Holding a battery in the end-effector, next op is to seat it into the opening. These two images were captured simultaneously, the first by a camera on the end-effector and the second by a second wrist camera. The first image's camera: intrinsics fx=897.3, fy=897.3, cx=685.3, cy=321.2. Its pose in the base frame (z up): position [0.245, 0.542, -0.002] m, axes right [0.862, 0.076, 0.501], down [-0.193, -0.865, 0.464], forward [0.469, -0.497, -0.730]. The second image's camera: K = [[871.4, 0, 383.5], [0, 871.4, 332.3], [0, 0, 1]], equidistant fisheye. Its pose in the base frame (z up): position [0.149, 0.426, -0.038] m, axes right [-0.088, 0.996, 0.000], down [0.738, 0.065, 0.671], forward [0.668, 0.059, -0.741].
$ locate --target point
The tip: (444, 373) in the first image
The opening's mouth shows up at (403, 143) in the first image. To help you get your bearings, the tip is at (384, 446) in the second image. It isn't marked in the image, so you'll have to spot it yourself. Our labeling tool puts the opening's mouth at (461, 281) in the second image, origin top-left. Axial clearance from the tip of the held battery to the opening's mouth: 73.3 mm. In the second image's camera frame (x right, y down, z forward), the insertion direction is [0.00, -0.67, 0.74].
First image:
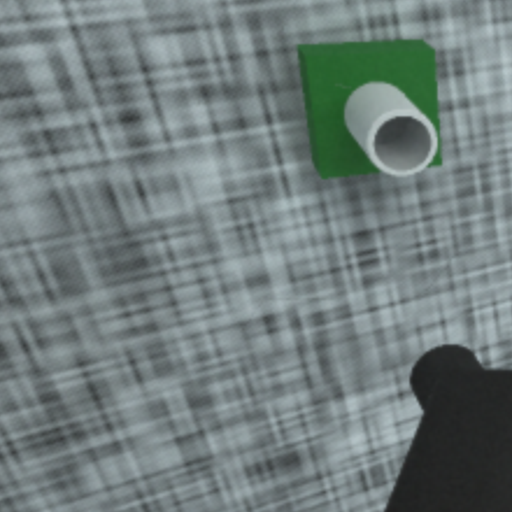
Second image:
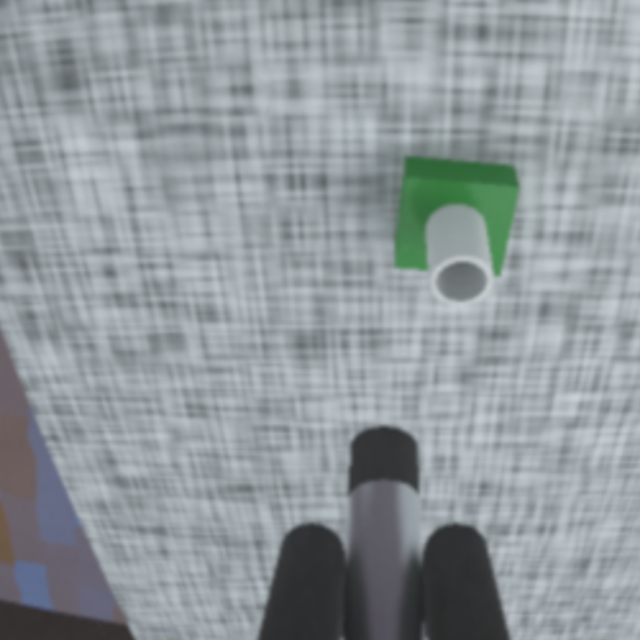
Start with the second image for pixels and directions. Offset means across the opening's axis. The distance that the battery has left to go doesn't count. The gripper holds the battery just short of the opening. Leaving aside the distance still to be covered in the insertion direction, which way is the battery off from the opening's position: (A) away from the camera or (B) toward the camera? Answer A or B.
B
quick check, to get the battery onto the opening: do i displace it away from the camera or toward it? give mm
away from the camera, 16.7 mm
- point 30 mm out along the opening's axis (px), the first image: (437, 184)
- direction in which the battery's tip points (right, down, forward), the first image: [-0.50, -0.46, 0.73]
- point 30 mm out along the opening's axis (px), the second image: (469, 355)
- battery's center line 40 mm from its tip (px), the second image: (383, 615)
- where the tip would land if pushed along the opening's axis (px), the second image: (384, 238)
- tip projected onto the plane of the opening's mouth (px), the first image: (359, 232)
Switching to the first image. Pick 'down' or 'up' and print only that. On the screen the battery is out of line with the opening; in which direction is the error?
down
